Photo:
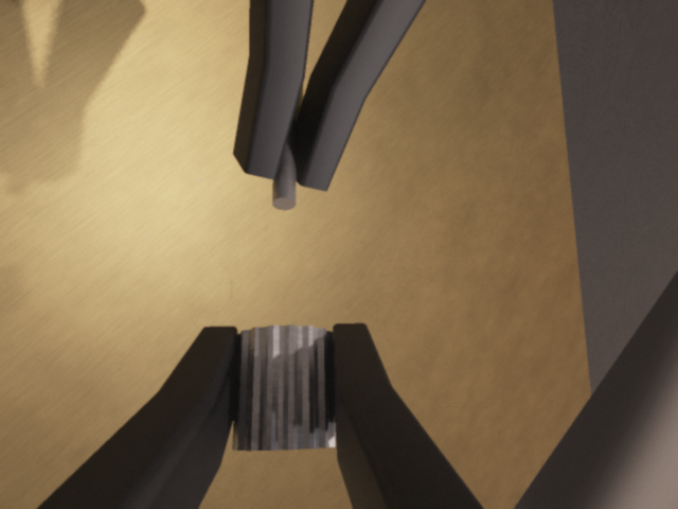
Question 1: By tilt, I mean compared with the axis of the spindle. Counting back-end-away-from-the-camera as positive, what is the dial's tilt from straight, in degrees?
5 degrees
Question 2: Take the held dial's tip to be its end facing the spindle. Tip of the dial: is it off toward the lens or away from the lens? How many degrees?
Toward the lens, 5°
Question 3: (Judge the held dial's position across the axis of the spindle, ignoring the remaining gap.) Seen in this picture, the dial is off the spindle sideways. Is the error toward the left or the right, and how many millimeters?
Toward the right, 0.7 mm
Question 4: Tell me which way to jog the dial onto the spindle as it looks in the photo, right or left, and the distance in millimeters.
Left, 0.7 millimeters
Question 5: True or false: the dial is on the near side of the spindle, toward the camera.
False
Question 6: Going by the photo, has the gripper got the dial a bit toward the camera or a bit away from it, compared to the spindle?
A bit away from the camera, 7.5 mm.
